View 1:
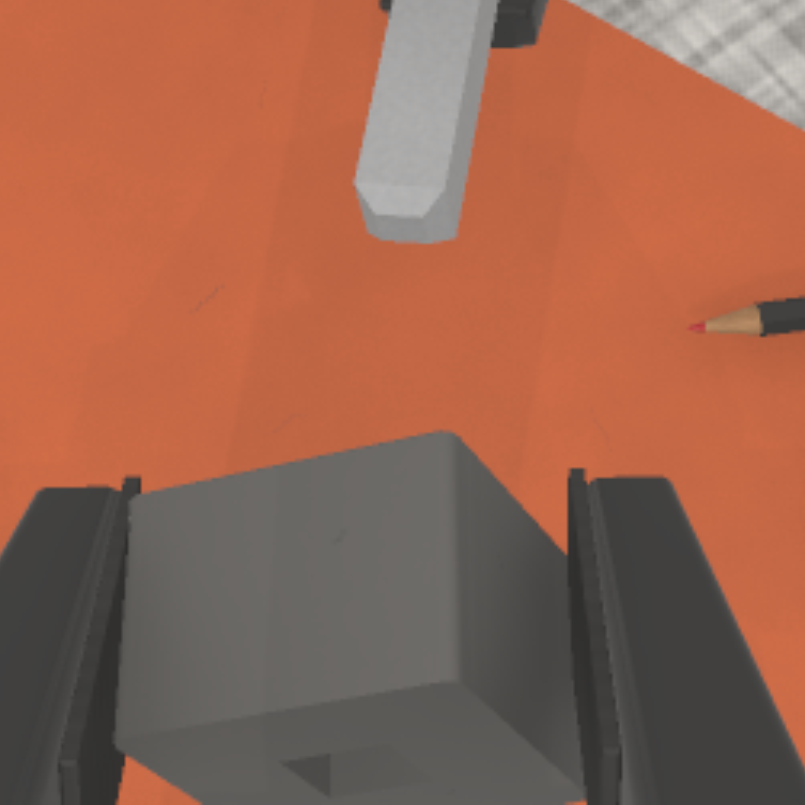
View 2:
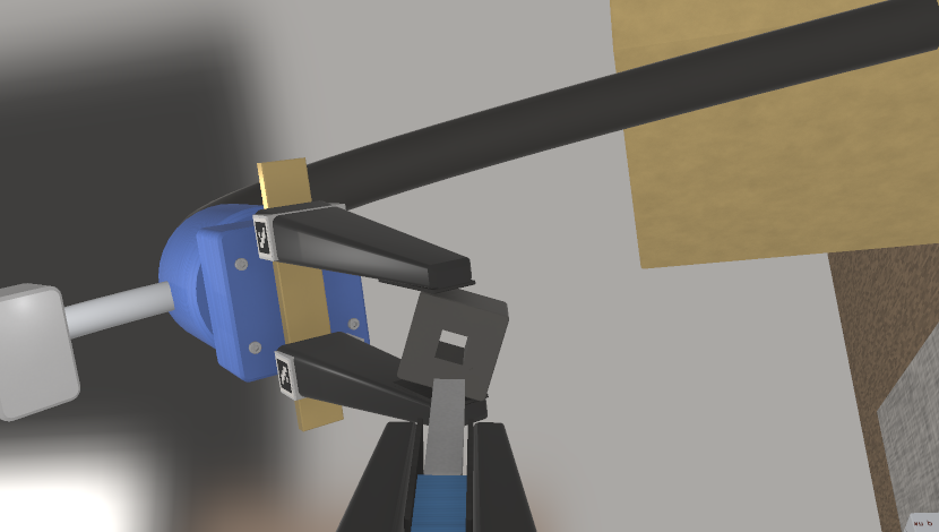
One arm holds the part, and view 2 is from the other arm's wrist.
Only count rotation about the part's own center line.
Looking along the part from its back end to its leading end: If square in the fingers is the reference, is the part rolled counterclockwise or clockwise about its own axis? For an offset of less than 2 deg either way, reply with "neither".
Counterclockwise
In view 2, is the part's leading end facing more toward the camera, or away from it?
Toward
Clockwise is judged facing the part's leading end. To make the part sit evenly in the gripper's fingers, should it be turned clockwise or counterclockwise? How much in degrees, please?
Counterclockwise, 22.5 deg
